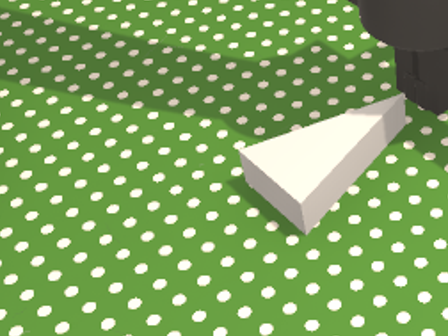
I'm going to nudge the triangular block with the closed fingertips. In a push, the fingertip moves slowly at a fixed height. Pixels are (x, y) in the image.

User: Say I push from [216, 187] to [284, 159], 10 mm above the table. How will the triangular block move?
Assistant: It slides, and turns clockwise by about 10° (seen from above).

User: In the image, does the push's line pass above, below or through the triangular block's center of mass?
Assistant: Above it

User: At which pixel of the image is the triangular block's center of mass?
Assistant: [319, 162]

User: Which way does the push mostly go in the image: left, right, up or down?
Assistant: right
